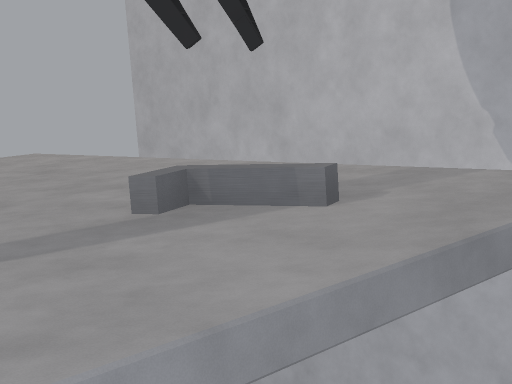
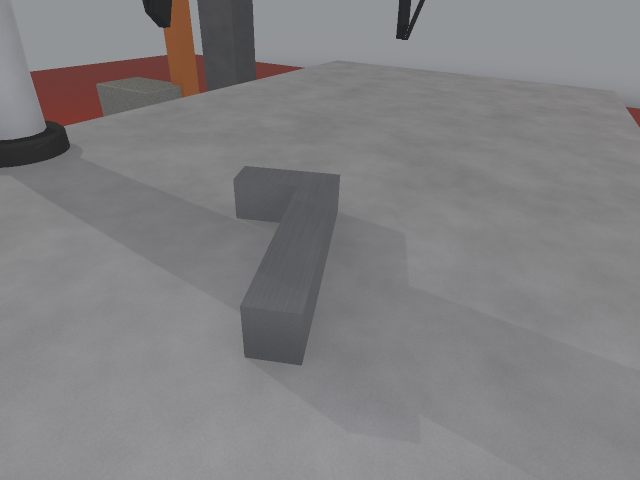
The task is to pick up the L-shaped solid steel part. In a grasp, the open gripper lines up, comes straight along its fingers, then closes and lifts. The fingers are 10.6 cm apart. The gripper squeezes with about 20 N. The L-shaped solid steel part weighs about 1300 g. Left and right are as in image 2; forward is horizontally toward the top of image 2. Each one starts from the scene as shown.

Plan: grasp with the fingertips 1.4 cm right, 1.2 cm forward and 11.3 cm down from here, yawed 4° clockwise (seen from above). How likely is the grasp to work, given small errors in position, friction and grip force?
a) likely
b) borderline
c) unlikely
a

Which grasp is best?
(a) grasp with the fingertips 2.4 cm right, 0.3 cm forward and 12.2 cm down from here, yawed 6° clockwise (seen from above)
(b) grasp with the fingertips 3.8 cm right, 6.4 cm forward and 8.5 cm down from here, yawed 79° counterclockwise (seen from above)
(a)

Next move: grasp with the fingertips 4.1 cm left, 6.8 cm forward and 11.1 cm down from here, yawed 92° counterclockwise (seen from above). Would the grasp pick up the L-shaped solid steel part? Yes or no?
No

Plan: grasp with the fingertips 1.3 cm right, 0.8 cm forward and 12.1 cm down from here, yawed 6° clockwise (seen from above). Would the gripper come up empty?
No

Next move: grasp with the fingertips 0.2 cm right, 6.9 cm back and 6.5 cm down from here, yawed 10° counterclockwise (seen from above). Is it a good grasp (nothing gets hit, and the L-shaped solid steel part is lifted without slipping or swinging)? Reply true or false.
false

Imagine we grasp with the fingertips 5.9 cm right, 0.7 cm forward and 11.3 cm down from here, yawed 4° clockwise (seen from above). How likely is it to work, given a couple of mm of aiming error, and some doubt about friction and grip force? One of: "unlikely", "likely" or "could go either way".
unlikely

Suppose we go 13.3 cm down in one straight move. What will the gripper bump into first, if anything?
The table

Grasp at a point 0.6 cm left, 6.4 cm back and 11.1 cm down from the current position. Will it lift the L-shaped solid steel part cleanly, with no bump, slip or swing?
No
